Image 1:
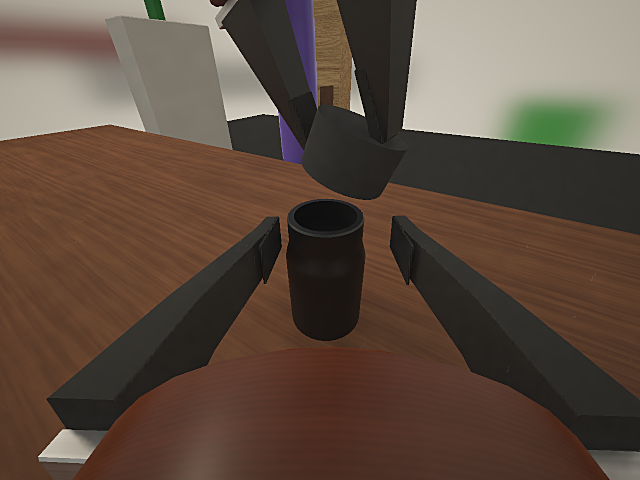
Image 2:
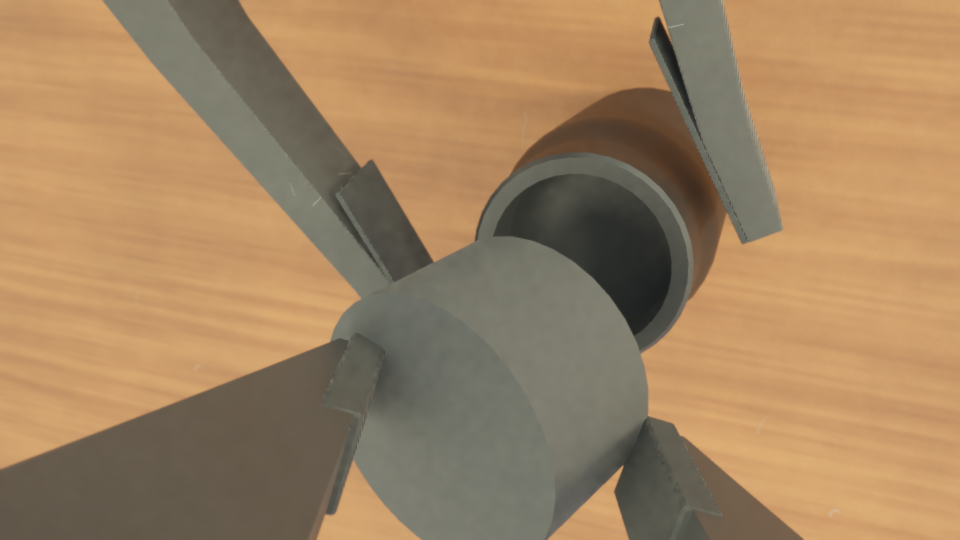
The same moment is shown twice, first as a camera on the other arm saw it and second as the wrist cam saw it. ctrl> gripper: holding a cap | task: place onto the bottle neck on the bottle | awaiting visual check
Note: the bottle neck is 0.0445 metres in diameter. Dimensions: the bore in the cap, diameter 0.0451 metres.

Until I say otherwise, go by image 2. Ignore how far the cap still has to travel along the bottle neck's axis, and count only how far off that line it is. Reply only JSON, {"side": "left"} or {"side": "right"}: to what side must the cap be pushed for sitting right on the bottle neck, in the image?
{"side": "right"}
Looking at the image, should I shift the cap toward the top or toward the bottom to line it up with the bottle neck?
Shift it toward the top of the image.
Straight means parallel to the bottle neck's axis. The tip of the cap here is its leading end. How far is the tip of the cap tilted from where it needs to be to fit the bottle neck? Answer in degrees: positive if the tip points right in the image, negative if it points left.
+20°
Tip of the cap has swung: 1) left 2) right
2
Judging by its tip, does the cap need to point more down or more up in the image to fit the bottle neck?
down
